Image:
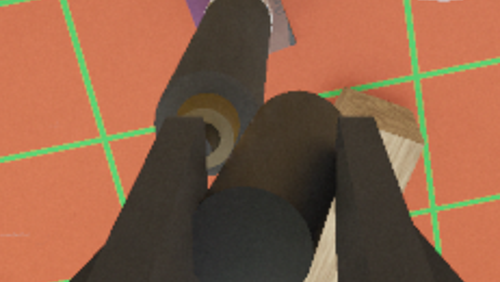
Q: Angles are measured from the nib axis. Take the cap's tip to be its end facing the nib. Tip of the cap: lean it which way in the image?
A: Left
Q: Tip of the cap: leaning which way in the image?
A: Right
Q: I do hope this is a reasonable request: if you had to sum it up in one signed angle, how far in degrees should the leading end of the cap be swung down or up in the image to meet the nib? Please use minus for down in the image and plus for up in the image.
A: -4°
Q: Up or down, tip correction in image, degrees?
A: Down 4°
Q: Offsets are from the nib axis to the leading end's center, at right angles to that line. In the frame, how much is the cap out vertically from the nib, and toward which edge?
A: 1.9 mm, toward the top edge
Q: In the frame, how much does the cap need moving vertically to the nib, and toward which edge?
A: 1.9 mm, toward the bottom edge
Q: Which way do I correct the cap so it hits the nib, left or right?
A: left
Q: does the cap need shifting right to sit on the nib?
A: no
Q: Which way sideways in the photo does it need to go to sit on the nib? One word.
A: left
